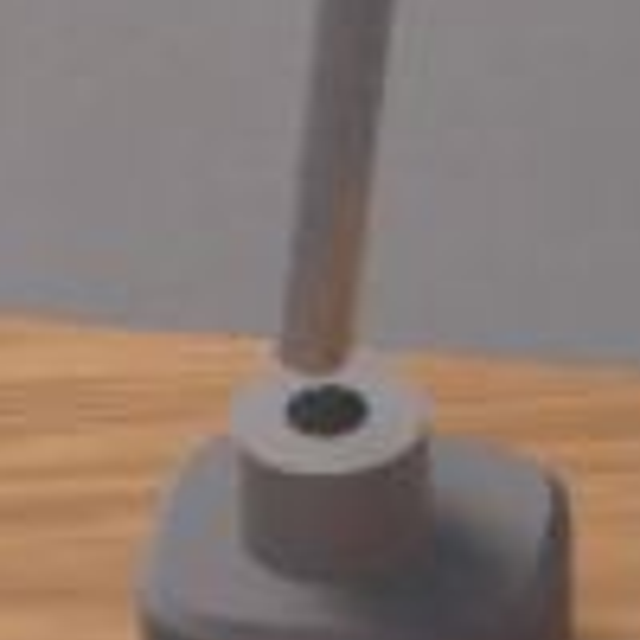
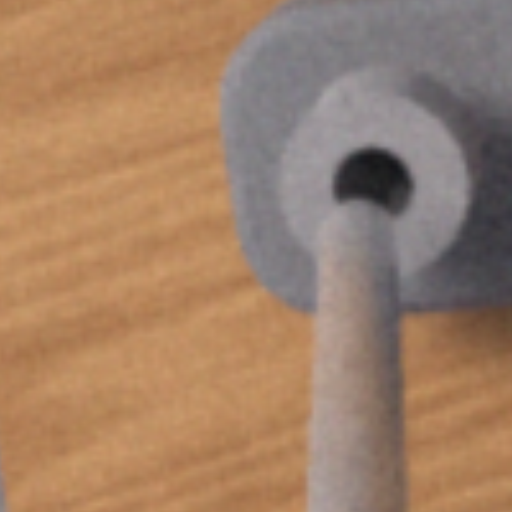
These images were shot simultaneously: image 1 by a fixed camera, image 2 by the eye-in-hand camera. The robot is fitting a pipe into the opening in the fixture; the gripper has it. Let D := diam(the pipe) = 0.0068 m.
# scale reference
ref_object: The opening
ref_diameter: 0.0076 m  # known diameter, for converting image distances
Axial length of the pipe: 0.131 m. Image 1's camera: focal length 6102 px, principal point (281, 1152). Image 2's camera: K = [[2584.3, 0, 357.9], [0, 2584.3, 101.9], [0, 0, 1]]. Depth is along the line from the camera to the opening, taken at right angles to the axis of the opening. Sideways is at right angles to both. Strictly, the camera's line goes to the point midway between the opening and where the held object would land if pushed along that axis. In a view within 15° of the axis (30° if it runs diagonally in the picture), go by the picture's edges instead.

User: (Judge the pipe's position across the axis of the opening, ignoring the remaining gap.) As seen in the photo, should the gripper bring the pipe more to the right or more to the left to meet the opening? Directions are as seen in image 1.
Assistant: It should bring it more to the right.
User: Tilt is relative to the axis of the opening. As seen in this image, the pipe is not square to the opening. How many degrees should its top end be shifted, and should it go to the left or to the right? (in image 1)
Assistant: 7 degrees, to the left
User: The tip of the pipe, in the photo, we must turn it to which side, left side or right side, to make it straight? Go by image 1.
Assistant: right
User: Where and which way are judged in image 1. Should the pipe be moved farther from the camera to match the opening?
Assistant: Yes
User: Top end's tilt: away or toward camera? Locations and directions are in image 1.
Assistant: toward
